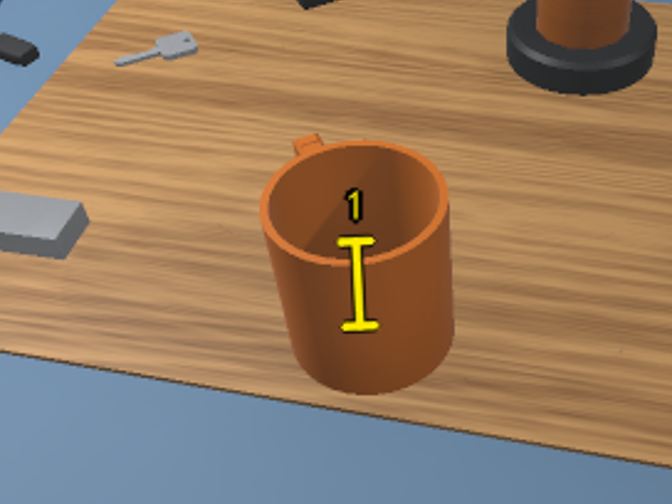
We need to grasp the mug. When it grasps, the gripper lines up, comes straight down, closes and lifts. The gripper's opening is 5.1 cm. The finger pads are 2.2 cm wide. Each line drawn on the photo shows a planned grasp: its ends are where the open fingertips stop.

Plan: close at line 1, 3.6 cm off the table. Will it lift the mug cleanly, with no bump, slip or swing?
No
